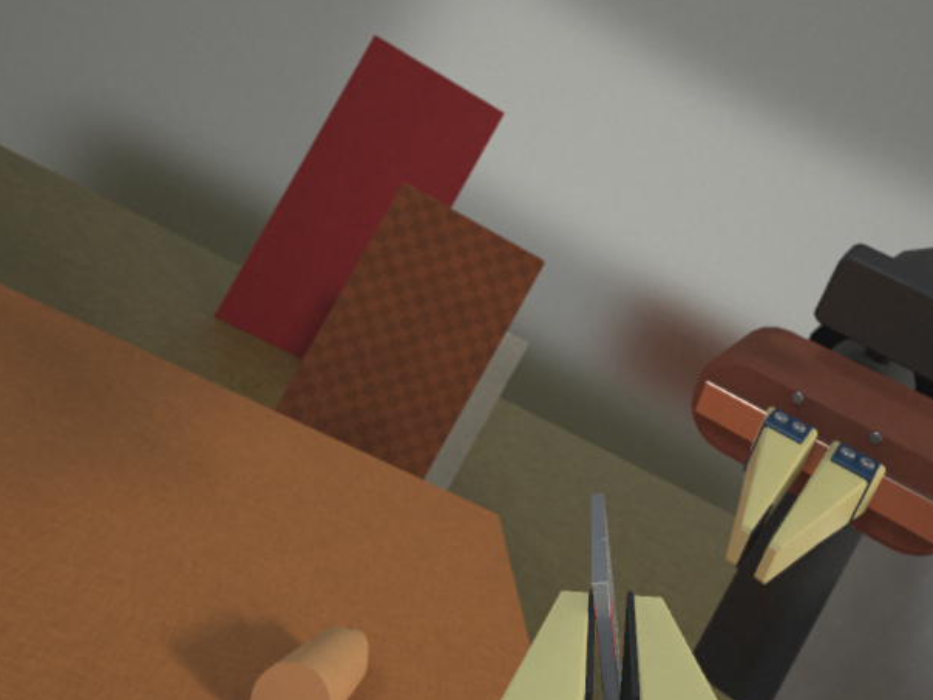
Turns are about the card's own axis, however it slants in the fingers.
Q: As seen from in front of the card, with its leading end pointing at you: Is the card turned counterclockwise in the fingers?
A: no
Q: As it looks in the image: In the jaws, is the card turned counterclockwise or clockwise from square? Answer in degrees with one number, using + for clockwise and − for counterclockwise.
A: -9
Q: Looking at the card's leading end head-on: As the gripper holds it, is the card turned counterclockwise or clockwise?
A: clockwise
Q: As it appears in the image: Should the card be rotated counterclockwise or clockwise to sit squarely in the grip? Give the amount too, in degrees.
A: 9° clockwise
